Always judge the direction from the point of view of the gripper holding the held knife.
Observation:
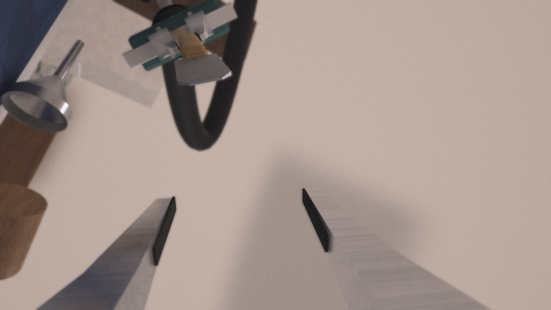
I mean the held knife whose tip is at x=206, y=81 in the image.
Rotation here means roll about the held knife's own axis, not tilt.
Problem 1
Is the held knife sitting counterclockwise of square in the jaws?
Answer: Yes
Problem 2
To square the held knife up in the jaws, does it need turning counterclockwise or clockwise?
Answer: Clockwise
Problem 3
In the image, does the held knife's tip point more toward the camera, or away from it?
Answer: Toward
